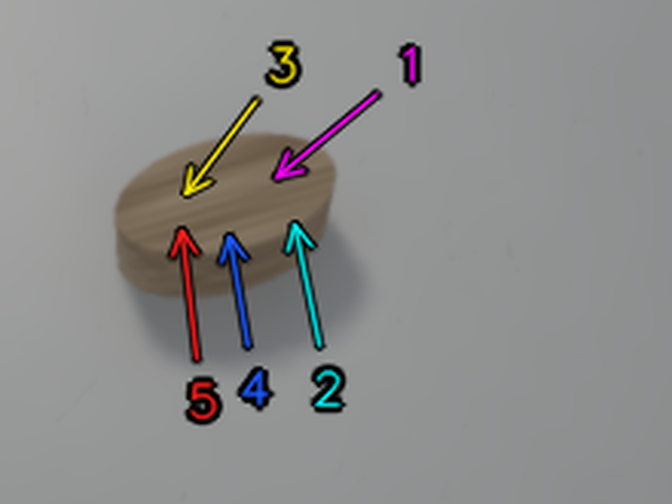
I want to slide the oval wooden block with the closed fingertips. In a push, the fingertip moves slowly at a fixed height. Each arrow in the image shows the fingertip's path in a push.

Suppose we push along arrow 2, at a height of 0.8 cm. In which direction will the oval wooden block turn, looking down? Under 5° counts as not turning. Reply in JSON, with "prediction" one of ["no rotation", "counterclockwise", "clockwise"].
{"prediction": "counterclockwise"}
